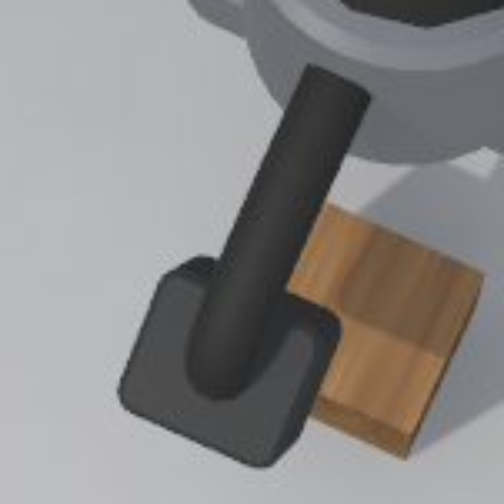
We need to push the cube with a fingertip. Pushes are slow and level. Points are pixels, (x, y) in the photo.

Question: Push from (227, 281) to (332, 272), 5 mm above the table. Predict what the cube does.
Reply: It slides, and turns clockwise by about 20° (seen from above).
